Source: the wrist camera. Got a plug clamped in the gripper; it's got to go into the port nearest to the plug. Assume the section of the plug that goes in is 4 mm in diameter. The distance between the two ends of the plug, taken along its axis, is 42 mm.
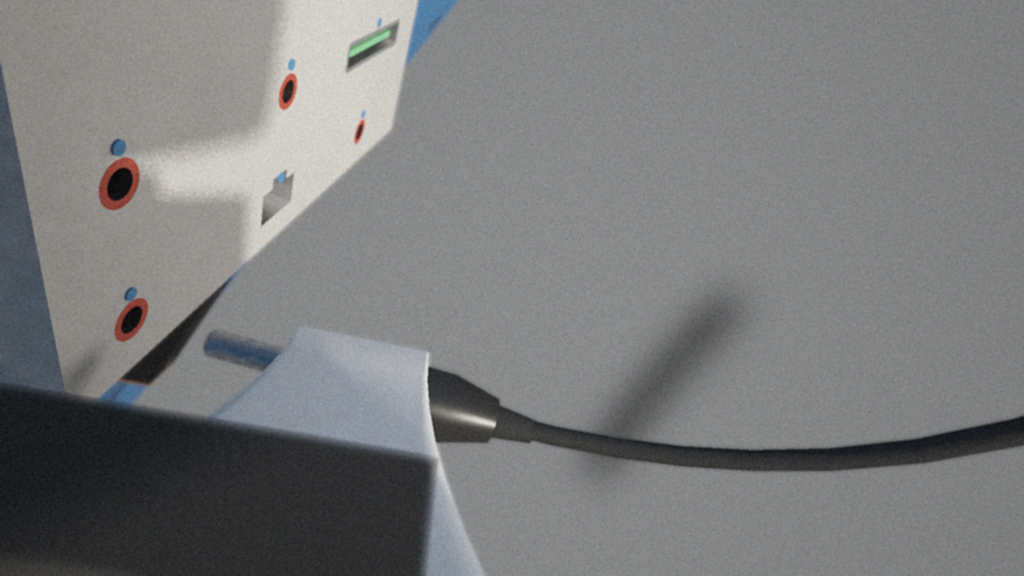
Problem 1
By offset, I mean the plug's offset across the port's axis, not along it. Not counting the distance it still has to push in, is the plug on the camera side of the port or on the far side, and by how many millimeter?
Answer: On the camera side, 1.6 mm.
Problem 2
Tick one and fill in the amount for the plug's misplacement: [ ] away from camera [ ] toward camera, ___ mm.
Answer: Toward camera, 1.6 mm
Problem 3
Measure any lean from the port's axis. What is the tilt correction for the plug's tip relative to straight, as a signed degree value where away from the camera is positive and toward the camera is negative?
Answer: +2°
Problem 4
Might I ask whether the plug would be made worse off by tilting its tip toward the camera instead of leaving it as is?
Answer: Yes
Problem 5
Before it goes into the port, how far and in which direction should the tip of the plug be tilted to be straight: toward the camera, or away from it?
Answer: 2° away from the camera
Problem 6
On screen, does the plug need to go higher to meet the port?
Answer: No
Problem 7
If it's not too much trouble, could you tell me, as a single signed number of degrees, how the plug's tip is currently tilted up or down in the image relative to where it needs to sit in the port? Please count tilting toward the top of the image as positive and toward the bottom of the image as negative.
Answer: -5°
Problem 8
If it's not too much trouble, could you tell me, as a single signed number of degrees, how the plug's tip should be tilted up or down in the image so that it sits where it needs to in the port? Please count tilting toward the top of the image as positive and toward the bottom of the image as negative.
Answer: +5°
